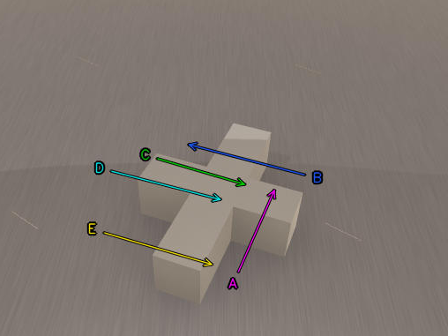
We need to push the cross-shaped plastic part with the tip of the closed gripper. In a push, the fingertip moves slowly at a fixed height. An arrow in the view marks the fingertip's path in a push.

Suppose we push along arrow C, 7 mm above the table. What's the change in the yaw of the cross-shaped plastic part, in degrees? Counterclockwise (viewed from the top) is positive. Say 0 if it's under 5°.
-14
